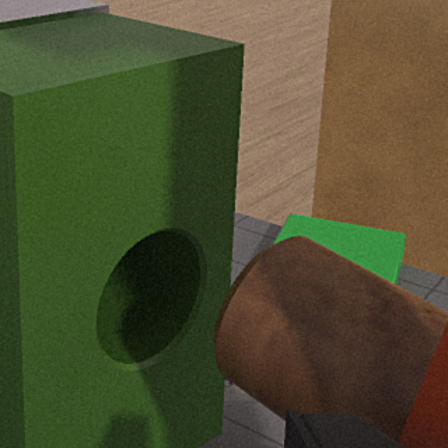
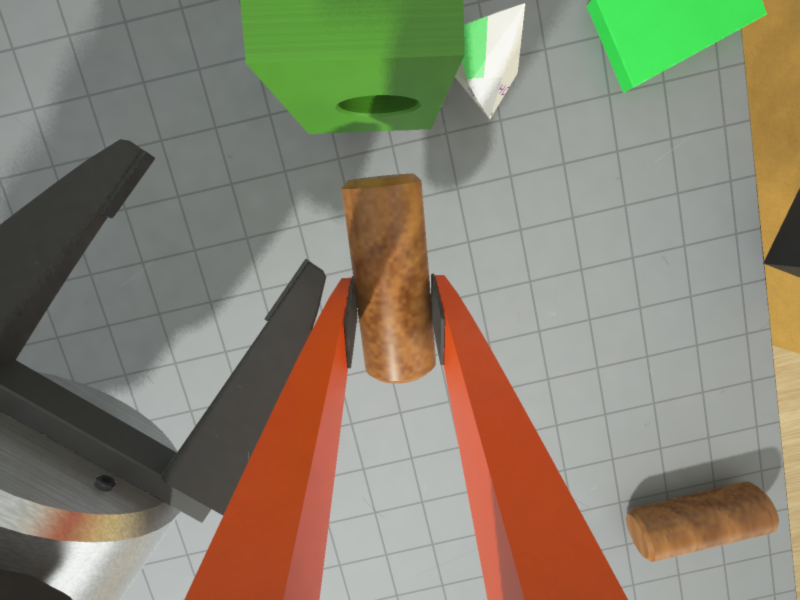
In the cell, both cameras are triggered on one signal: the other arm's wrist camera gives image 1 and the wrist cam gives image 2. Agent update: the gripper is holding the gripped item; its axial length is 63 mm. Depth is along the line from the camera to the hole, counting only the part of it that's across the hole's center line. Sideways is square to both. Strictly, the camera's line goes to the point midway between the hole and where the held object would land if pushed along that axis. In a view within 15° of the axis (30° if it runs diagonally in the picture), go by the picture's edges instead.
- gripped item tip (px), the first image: [257, 301]
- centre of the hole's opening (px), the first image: [154, 300]
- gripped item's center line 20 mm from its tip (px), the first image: [378, 377]
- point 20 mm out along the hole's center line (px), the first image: [243, 352]
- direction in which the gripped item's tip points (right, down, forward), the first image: [-0.65, -0.36, 0.67]
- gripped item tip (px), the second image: [380, 177]
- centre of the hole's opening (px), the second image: [378, 106]
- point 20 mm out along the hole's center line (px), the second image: [381, 173]
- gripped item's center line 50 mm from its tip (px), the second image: [397, 332]
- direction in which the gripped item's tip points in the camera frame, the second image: [-0.10, -0.95, -0.30]
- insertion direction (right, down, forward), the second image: [-0.04, -0.99, -0.16]
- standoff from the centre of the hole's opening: 22.3 mm
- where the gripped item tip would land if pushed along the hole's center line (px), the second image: [377, 98]
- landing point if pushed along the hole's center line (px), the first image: [154, 248]
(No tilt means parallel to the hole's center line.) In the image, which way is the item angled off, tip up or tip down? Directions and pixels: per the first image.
Tip up
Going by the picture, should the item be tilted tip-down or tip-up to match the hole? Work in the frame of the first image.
tip-down
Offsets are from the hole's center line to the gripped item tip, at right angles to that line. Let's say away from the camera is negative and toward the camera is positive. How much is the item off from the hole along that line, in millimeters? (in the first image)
+6.4 mm
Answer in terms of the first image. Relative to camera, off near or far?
Near
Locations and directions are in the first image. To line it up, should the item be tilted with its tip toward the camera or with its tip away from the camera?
Tilt it 7.7° with its tip away from the camera.
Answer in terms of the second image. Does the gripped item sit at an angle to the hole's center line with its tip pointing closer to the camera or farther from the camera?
closer
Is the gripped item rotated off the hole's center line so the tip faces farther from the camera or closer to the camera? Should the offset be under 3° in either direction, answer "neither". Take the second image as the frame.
closer
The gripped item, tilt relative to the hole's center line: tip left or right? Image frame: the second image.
left
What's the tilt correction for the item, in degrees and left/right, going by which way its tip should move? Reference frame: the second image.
3.5° right
